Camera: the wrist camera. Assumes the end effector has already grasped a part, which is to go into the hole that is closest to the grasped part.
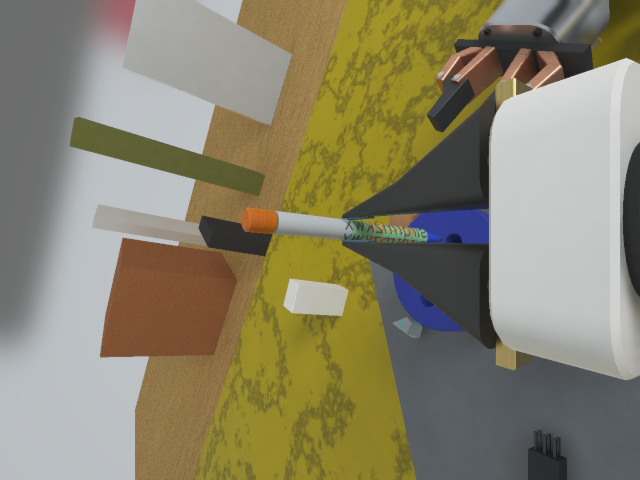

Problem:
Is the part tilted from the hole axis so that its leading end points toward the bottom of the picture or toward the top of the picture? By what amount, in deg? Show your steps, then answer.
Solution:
Leading end at (443,239)
50 mm back along its center line: (387,234)
If it were straight, that would be at (387,224)
The difference has a component of 9.4 px toward the bottom of the picture
At about 1.79 px/mm, that's 9.4 / 1.79 = 5.3 mm
Its back end leans asin(5.3 / 50) = 6° that way, so its leading end points toward the top of the picture
So: up, 6°

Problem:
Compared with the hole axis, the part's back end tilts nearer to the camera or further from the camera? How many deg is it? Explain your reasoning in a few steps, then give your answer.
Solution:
If it were straight, the part would be seen about 37° from end-on
It's seen about 36° from end-on
Its back end leans 37 - 36 = 1° nearer to the camera, so its leading end points further from the camera
So: nearer, 1°

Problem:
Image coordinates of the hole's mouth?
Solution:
(453,242)

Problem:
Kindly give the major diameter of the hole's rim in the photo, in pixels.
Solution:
19 px

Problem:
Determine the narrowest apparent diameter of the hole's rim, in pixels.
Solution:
16 px

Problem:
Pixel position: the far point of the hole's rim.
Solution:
(445,240)

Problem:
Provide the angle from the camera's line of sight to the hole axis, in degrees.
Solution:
35°

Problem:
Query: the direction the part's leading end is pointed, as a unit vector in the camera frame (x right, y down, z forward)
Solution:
[0.83, 0.07, 0.55]

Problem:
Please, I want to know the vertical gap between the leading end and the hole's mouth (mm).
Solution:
10.8 mm

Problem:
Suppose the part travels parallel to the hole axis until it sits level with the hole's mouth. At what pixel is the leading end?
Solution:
(453,242)
